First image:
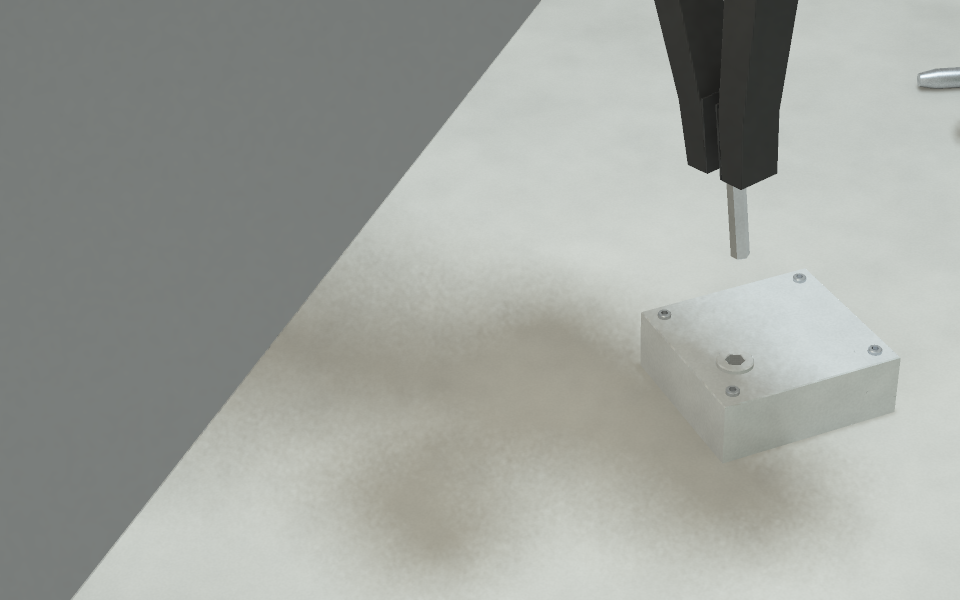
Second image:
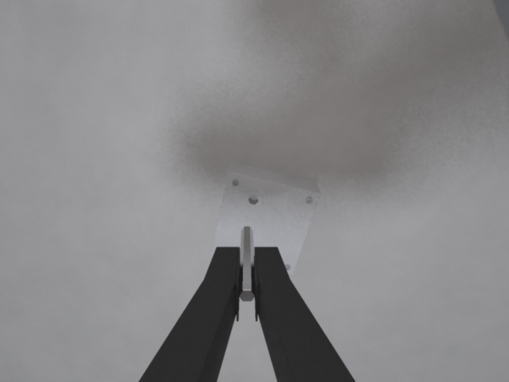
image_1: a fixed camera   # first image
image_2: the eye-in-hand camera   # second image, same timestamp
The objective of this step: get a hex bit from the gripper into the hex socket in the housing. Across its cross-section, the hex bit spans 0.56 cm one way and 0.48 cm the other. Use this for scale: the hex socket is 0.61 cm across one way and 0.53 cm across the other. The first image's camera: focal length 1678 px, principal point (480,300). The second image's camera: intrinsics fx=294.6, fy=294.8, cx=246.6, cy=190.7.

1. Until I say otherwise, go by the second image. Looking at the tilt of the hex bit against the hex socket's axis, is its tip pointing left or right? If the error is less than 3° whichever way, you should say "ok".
Left

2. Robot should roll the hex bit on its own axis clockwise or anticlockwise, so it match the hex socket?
clockwise

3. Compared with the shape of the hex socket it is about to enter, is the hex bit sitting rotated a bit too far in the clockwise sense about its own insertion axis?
No

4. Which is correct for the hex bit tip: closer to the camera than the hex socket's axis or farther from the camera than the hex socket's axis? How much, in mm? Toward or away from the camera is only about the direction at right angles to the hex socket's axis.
0 mm

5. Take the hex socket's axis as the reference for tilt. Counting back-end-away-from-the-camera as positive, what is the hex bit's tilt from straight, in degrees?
-3.2 degrees

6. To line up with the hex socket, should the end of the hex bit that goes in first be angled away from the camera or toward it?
toward
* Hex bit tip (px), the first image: (740,255)
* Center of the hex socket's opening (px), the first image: (735,359)
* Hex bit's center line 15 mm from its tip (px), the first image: (737,210)
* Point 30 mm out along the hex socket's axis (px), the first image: (739,275)
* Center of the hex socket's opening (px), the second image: (253,200)
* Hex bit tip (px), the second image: (247,230)
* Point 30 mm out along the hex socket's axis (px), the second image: (249,224)
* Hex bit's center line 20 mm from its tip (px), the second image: (247,253)
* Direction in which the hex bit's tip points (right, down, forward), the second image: [0.00, -0.33, 0.95]
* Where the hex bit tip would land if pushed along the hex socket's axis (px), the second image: (252,199)
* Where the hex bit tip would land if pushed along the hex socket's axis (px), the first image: (735,360)
